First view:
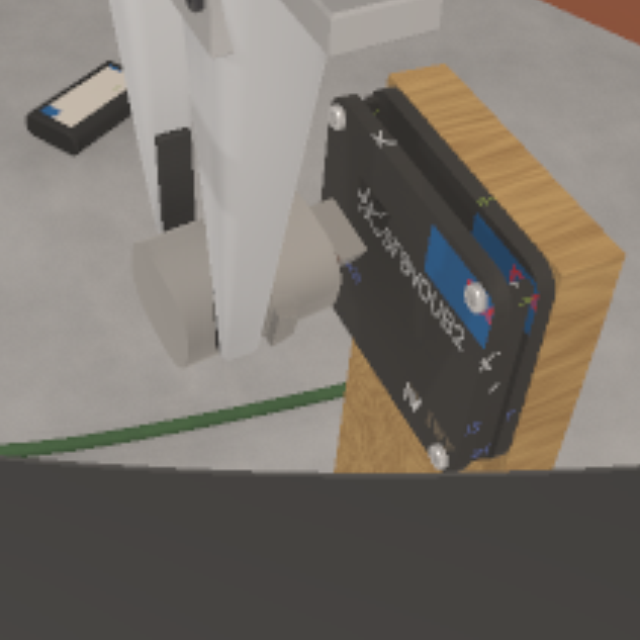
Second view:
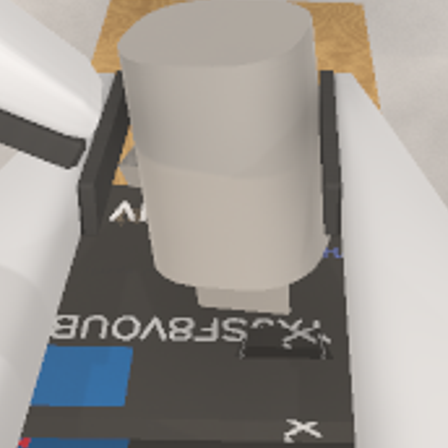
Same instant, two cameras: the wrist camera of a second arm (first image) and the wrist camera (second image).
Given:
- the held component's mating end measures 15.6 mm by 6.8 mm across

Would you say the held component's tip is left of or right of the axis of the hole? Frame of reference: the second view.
Left
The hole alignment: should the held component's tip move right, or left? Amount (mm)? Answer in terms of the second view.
Right, 5.8 mm
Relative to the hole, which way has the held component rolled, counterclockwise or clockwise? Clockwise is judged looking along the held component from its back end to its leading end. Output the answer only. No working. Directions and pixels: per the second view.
Clockwise
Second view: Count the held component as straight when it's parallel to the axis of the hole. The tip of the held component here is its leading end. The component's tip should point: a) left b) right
a
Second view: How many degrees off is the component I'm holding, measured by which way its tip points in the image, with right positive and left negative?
7°
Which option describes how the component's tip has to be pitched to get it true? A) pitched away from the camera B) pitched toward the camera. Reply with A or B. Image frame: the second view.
A
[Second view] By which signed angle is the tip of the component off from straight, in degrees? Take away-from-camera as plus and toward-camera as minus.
-4°
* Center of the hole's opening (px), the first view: [372, 207]
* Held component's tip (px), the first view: [347, 231]
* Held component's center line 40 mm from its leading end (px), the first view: [192, 293]
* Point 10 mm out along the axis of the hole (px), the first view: [334, 216]
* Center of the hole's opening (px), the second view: [283, 342]
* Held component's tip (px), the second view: [250, 298]
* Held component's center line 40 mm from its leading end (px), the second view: [221, 79]
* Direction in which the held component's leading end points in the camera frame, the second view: [0.09, 0.90, 0.42]
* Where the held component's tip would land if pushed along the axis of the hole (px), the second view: [249, 341]
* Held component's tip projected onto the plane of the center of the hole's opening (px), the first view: [383, 222]
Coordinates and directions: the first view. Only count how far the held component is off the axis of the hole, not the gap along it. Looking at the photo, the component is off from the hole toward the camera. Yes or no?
Yes
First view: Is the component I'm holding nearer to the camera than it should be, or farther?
It's nearer than it should be.
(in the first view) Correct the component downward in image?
No
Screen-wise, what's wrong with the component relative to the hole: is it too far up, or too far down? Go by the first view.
It's too far down on the screen.
